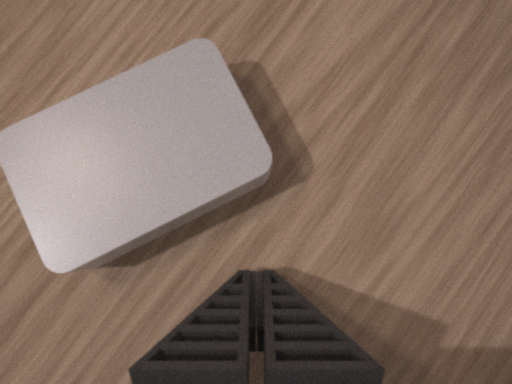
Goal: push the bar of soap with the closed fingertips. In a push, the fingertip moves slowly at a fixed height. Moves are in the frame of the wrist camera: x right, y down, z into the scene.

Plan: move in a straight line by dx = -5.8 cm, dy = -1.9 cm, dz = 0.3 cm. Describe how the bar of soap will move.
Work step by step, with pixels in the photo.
The push goes from (256, 281) to (98, 228).
In the photo, it goes mostly left.
The center of mass is at (143, 158). Projected to the push's height, it's at (147, 162).
The push's line passes below the center of mass.
Pushing left, below the center of mass, turns it clockwise.
Answer: It slides, and turns clockwise by about 20° (seen from above).
